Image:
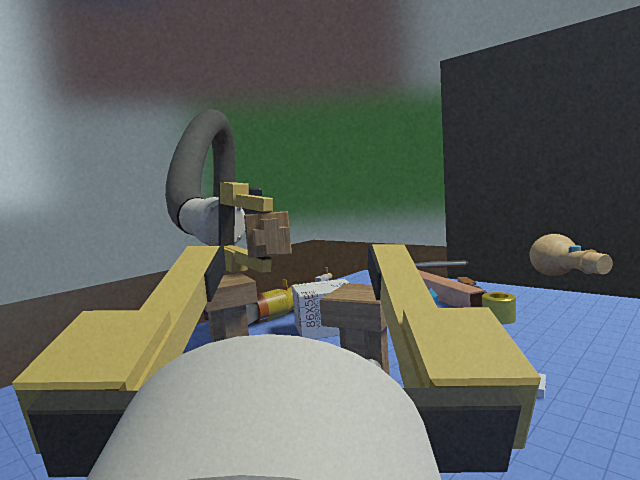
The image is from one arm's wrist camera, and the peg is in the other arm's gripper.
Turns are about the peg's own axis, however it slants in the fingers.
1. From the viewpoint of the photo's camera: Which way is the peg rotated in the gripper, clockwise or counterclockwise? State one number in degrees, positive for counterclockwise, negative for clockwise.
+5.9

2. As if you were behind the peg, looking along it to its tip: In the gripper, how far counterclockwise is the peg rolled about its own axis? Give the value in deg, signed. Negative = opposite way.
-5.9

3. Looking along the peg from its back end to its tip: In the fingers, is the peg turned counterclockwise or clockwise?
Clockwise

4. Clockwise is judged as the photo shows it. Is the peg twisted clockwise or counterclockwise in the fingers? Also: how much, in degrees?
5.9° counterclockwise
